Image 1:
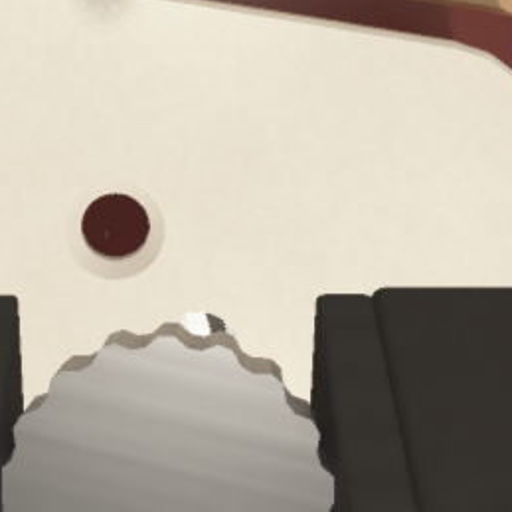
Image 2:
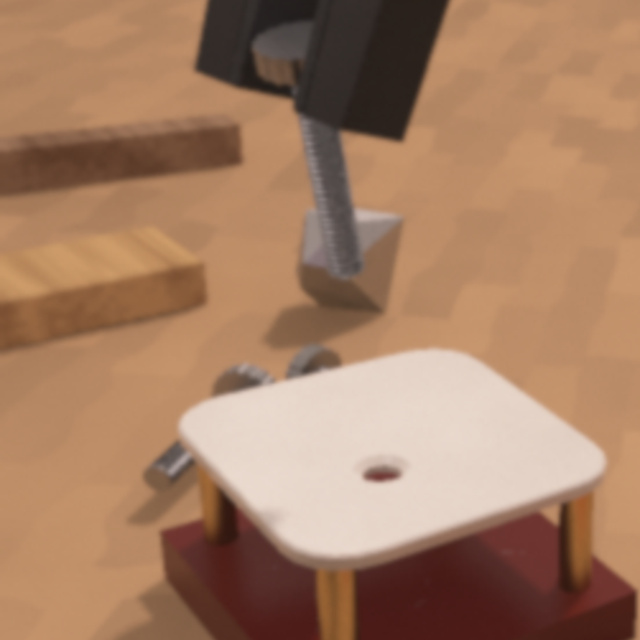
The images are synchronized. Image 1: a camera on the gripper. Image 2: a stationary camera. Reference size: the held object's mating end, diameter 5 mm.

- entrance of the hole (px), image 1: [115, 230]
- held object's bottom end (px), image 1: [198, 353]
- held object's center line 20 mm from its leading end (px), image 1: [182, 429]
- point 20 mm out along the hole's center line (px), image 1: [104, 313]
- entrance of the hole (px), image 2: [382, 468]
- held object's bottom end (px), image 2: [347, 270]
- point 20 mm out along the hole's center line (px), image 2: [377, 339]
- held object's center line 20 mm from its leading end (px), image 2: [321, 137]
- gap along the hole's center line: 28.3 mm
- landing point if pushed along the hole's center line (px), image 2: [355, 454]
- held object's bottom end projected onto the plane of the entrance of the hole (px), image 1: [189, 225]
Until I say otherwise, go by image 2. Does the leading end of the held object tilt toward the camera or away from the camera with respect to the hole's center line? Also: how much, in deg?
away, 9.0°
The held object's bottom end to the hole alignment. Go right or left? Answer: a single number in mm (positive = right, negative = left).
3.6
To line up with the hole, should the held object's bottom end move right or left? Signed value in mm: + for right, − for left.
3.6
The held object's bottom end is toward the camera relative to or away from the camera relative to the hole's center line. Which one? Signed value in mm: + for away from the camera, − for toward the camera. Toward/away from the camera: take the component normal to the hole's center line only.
4.6
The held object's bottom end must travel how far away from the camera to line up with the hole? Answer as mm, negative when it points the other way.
-4.6
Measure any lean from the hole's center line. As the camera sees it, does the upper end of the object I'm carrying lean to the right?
No
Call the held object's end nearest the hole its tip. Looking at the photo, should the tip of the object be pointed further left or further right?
It should be pointed further left.
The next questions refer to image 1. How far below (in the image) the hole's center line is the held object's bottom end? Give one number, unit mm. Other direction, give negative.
-0.3
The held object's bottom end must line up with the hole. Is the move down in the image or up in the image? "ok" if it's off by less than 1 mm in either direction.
ok
